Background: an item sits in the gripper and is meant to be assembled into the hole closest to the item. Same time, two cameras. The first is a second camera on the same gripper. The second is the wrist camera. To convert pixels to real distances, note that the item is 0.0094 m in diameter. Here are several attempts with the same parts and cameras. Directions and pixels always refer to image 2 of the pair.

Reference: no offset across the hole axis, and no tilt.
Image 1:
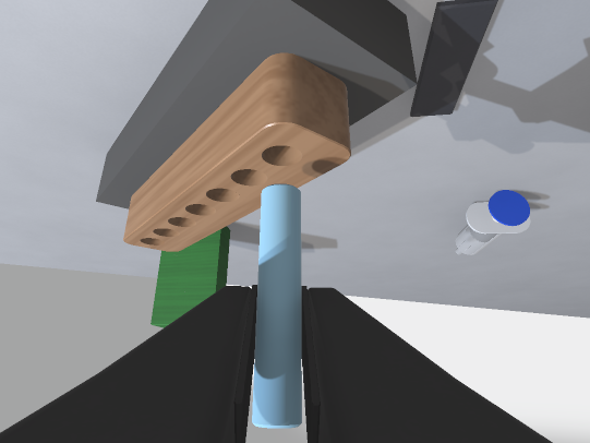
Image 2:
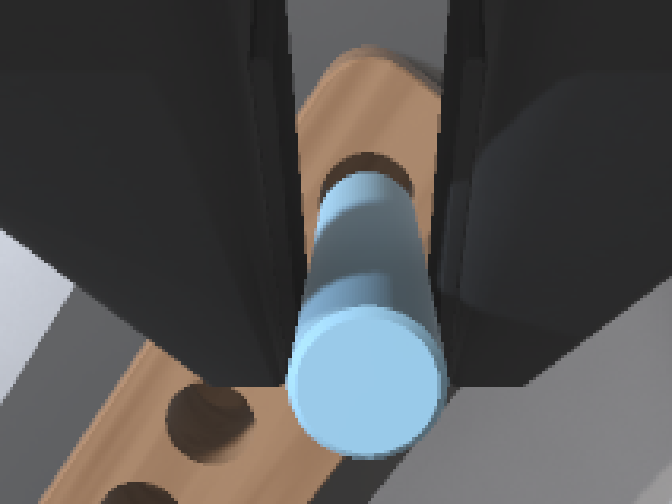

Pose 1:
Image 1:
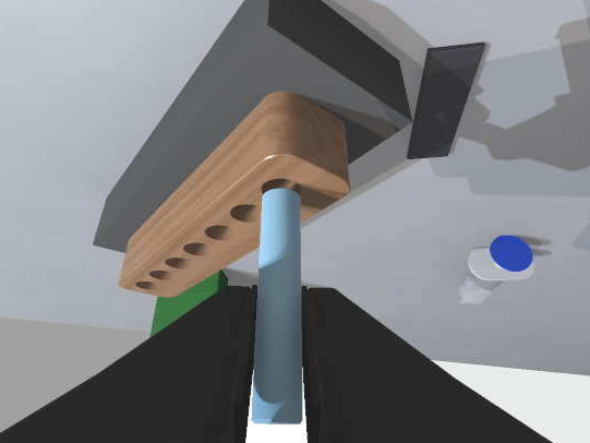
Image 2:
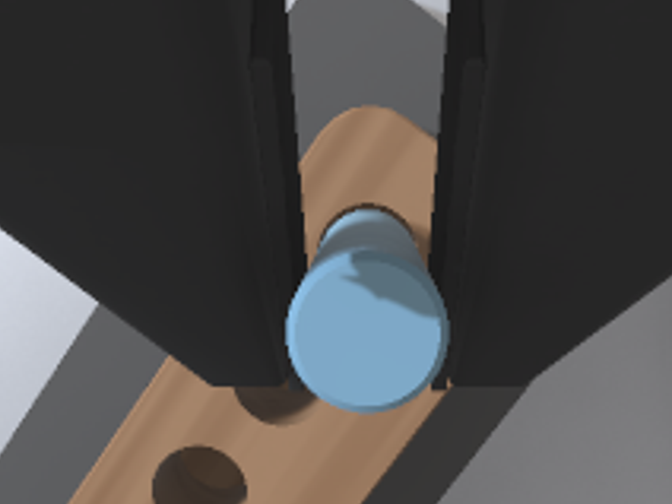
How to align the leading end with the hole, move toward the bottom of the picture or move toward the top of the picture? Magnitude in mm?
Up, 0.1 mm
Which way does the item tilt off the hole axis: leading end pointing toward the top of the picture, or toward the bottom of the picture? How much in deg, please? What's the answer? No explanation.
Up, 0.1°
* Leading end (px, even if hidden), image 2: (367, 259)
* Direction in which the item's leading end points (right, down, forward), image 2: [0.00, -0.30, 0.95]

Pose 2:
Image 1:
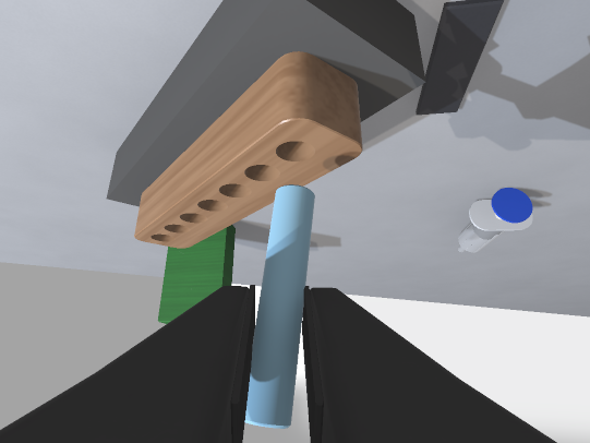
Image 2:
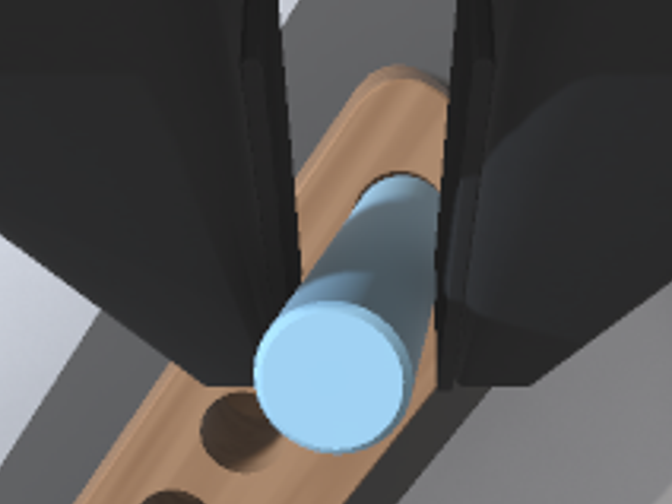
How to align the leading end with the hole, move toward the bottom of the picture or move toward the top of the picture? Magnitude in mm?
Down, 1.9 mm
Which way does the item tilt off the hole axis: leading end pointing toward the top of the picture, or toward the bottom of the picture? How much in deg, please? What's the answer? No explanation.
Down, 0.6°
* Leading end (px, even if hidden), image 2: (403, 225)
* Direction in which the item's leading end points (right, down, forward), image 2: [0.11, -0.41, 0.90]
